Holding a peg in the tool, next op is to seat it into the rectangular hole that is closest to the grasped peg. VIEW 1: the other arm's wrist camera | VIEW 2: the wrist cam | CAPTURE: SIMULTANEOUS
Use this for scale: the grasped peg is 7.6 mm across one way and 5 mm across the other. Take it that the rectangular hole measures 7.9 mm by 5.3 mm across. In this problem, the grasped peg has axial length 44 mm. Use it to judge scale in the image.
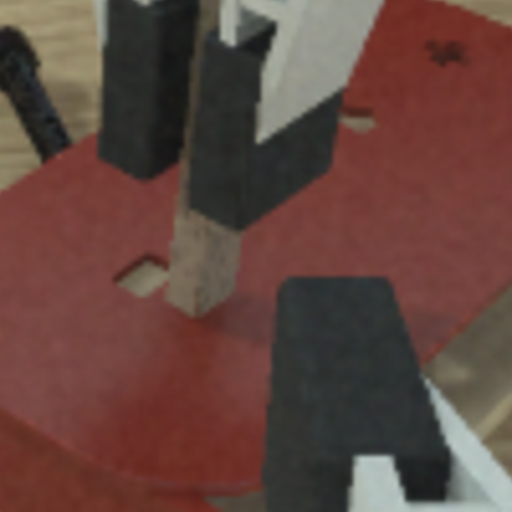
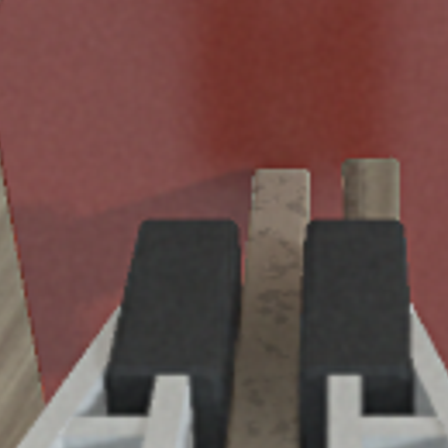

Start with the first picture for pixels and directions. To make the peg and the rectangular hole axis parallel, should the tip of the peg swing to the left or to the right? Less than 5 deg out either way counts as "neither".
neither
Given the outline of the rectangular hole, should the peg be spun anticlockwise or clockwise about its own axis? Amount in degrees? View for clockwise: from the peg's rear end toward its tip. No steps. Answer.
Anticlockwise, 2 deg
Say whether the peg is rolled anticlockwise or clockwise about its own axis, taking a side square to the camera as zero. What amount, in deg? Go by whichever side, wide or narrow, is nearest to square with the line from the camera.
Hard to tell from this view: somewhere between 53 deg clockwise and 21 deg clockwise. A closer look or another angle would help.
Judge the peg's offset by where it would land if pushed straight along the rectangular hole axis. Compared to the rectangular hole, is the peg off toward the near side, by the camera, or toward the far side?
Toward the near side, 4.4 mm.
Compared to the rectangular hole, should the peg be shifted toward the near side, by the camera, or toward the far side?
Toward the far side, 4.4 mm.
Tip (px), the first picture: (200, 296)
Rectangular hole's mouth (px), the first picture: (146, 273)
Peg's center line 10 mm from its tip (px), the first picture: (208, 229)
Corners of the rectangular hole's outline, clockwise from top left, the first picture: (109, 279), (149, 250), (182, 268), (143, 298)
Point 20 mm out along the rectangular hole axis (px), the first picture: (159, 136)
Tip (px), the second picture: (282, 204)
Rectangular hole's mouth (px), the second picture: (371, 196)
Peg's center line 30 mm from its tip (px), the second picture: (269, 396)
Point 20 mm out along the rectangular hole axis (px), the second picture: (374, 313)
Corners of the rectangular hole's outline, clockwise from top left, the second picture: (340, 159), (399, 157), (400, 233), (343, 235)
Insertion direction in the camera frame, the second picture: [0.00, -0.57, 0.82]
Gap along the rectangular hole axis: 0.0009 m
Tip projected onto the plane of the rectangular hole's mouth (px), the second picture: (283, 200)
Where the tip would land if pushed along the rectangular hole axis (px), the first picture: (199, 302)
